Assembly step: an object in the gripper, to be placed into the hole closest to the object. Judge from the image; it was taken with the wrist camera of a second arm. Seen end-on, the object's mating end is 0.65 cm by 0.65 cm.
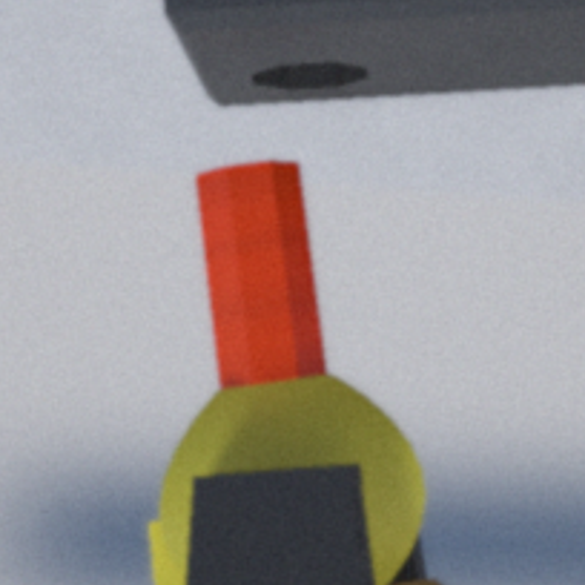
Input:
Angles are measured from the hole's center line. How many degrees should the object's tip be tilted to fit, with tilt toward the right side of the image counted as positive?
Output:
5°
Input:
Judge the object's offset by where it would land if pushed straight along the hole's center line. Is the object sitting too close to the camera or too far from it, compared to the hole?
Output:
Too close
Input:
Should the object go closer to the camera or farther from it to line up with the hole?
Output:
Farther
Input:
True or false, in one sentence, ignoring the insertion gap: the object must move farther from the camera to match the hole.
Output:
True, it must move farther from the camera.
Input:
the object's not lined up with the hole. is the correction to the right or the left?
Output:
to the right
